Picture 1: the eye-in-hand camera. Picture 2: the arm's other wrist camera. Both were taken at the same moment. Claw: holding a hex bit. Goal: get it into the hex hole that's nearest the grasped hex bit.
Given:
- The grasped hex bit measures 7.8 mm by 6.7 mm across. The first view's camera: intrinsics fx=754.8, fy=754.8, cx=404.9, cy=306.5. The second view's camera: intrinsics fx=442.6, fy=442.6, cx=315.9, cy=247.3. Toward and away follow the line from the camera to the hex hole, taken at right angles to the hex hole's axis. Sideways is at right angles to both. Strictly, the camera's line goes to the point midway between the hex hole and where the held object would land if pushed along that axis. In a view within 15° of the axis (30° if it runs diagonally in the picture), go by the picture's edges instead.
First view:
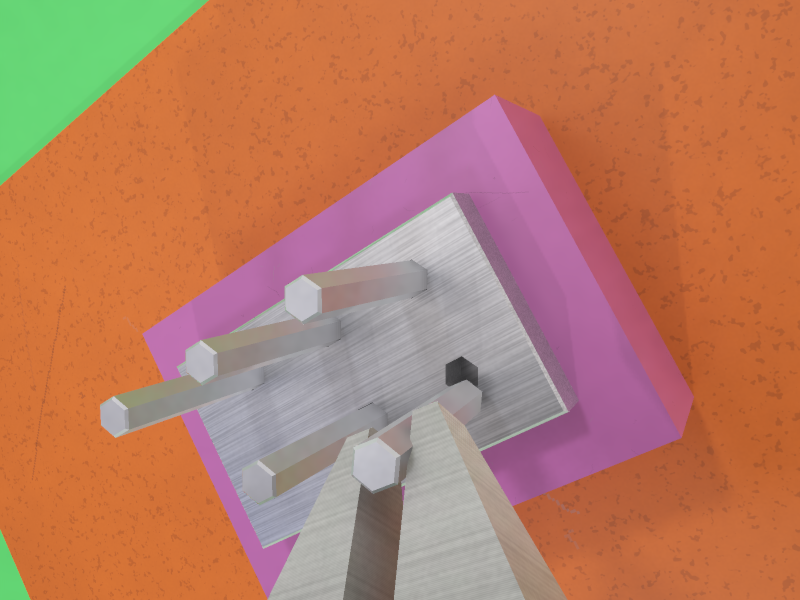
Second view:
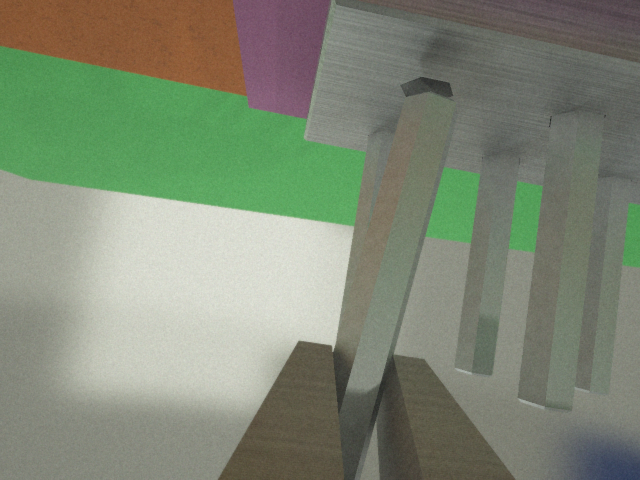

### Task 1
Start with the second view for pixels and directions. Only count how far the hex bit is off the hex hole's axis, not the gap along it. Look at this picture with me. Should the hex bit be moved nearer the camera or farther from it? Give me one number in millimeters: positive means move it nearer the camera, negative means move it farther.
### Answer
-4.1 mm
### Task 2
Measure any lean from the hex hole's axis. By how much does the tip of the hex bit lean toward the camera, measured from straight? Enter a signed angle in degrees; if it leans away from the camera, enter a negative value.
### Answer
-2°
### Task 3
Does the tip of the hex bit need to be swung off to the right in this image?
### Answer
No.
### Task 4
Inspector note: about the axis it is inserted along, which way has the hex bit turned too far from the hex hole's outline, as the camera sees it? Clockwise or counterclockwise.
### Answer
clockwise
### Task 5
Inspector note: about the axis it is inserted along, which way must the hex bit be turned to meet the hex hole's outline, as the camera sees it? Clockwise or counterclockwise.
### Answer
counterclockwise
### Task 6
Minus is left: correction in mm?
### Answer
-1.1 mm
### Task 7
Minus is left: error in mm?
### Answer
1.1 mm
